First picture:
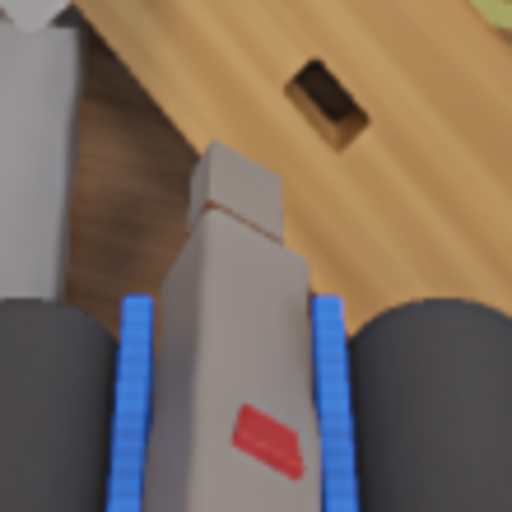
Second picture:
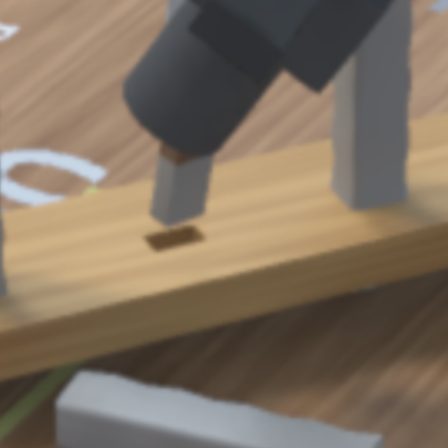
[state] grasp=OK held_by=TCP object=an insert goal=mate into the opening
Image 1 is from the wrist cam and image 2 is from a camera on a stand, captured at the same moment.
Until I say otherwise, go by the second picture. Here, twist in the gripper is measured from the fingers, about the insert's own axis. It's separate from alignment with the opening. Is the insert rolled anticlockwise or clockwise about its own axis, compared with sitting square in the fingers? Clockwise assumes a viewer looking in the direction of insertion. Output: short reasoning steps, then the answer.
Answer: Across its leading end, its midline runs from (167, 208) to (186, 222)
Square in the fingers, that would run from (163, 211) to (190, 219)
So it's rolled about 29° clockwise
Answer: clockwise
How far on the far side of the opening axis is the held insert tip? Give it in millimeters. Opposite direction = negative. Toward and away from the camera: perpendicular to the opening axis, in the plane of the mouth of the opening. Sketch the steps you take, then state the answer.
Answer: The second picture: leading end at (176, 215), opening at (174, 238)
The first picture: leading end at (236, 175), opening at (326, 104)
Let g be the gap along the axis, d the offset away from the second picture's camera, and s the offset to the right in the second picture
s ≈ 0.4 mm
In the second picture it looks 3.1 mm out along the axis: 0.84 g + 0.54 d = 3.1
In the first picture it looks -8.2 mm across the axis (right is positive): 0.96 d + 0.27 s = -8.2
Solving: g = 9.3 mm, d = -8.7 mm
Answer: -8.7
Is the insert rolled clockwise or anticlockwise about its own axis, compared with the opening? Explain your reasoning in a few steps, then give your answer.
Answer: Across its leading end, its midline runs from (167, 208) to (186, 222)
Matched to the opening, that would run from (171, 207) to (182, 223)
So it's rolled about 18° anticlockwise
Answer: anticlockwise
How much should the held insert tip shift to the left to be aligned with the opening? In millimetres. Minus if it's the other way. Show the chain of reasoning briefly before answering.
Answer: Leading end at (176, 215), opening at (174, 238)
Gap along the axis ≈ 9.1 mm
Pushed straight in, it lands at (177, 271)
Its miss has a component of 2.7 px to the right
Scale that way ≈ 7.32 px/mm
Offset = 2.7 / 7.32 = 0.4 mm
Answer: 0.4
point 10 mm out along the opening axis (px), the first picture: (328, 141)
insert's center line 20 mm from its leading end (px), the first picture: (234, 318)
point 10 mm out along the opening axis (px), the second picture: (173, 177)
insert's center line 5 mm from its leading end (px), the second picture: (181, 184)
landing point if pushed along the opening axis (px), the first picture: (240, 139)
